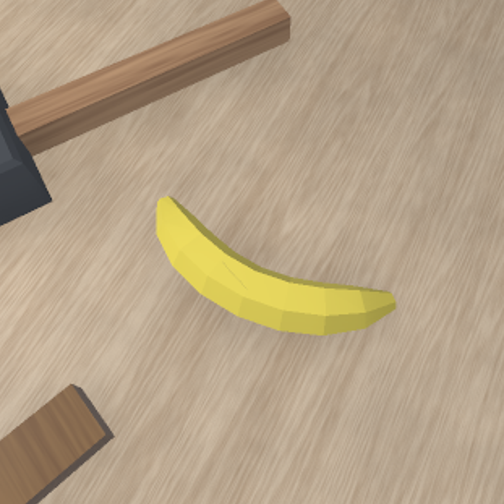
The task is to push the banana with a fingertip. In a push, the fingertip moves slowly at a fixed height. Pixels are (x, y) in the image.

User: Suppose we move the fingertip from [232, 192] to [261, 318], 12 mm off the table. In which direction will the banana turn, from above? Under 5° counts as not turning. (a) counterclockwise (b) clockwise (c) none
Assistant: a
